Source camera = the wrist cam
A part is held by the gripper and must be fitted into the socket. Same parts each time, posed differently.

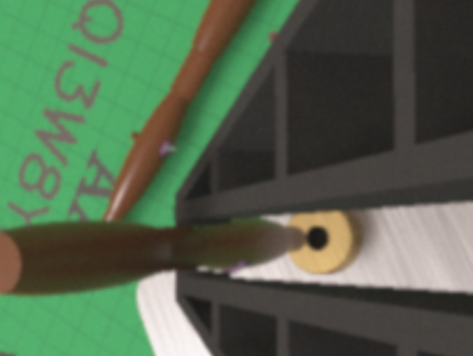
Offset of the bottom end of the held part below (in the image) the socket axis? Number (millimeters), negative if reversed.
+0.2
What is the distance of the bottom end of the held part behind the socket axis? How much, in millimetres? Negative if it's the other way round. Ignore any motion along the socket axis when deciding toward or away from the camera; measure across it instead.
-3.2
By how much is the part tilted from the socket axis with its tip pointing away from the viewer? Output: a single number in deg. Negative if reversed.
0

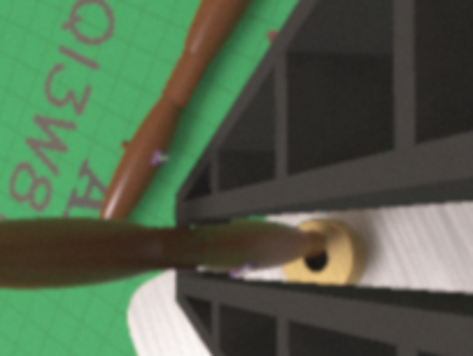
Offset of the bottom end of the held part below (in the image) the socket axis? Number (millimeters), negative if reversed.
-3.0
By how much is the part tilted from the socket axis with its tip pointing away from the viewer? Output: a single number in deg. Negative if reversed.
-3

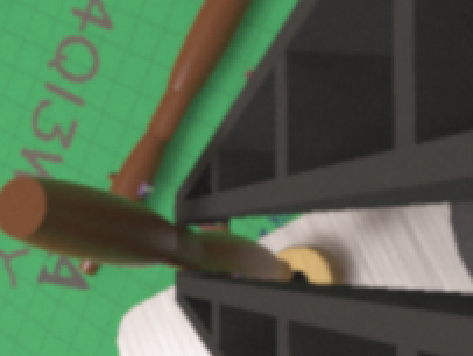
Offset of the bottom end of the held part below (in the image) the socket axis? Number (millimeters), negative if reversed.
-2.3
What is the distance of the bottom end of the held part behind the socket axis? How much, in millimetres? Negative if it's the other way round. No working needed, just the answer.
-2.2
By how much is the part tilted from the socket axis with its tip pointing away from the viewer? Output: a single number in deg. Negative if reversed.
+5

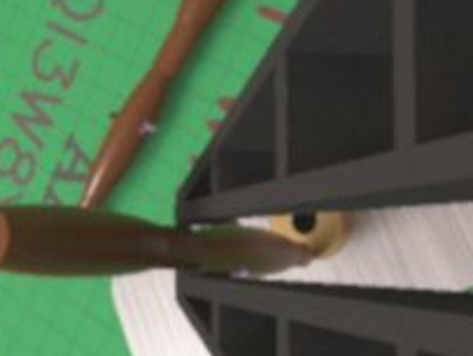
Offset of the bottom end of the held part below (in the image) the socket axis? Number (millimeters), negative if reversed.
+6.6
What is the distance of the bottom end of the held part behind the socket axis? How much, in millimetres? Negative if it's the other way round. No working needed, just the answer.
-1.1
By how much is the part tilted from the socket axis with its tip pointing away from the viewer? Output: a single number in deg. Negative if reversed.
-2
